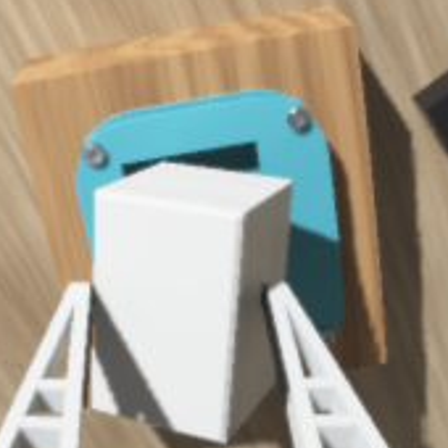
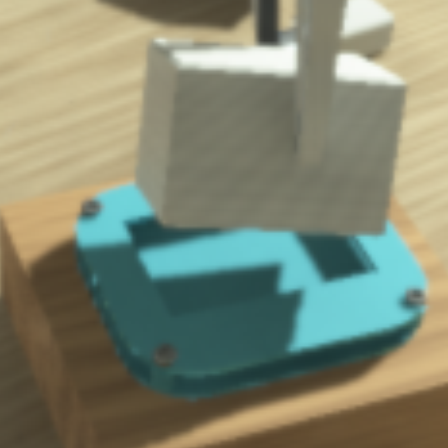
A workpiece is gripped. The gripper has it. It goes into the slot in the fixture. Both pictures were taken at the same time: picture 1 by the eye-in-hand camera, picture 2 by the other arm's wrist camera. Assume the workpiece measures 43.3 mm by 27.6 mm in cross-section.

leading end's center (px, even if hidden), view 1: [221, 272]
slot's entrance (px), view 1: [205, 247]
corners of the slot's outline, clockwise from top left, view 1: [120, 164], [256, 140], [282, 324], [159, 345]
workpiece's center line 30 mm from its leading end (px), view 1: [160, 320]
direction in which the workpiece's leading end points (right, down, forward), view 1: [0.45, -0.27, 0.85]
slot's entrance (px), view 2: [249, 245]
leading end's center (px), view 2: [256, 212]
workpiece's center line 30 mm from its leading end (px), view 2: [274, 60]
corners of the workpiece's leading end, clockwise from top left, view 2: [139, 189], [336, 200], [378, 236], [164, 226]
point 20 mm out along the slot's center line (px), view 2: [260, 168]
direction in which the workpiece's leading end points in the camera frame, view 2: [-0.10, 0.91, 0.41]
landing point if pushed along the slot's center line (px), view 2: [250, 254]
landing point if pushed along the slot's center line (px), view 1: [218, 249]
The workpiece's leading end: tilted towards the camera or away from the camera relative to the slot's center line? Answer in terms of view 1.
away
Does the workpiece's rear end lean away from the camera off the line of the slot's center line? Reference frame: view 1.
no
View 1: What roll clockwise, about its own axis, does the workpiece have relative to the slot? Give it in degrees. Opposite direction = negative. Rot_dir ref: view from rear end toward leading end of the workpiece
11
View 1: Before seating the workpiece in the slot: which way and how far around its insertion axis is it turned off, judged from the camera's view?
clockwise 11°
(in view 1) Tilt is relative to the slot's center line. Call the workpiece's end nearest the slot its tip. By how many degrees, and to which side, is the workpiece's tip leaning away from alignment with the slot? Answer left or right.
24 degrees, right
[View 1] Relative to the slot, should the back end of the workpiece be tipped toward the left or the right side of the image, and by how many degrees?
Toward the right side, 24 degrees
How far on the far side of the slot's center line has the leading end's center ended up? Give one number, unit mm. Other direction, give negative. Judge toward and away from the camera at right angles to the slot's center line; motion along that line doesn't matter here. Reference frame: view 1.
0.9
